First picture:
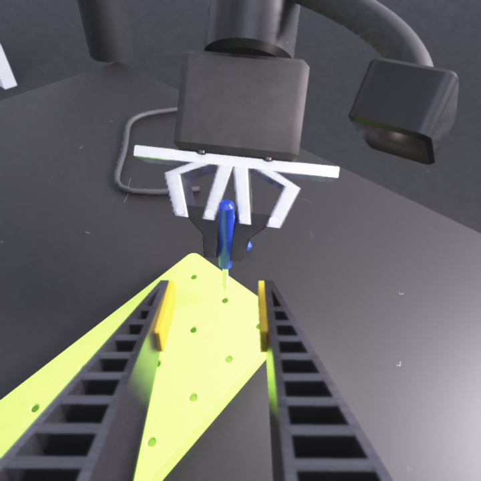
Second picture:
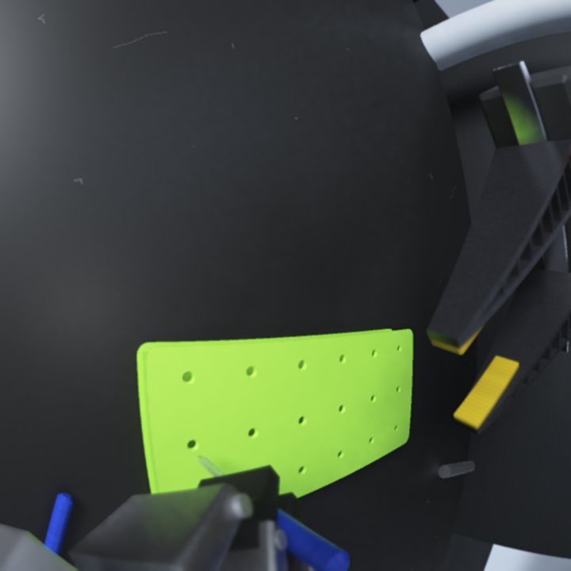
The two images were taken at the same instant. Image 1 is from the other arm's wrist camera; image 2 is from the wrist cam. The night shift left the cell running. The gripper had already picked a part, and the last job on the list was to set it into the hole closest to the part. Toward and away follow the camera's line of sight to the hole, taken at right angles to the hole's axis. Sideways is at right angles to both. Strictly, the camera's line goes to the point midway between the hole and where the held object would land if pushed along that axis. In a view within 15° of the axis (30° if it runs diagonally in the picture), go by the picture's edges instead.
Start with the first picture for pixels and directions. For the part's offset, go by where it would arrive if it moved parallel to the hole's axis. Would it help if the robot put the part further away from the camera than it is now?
No
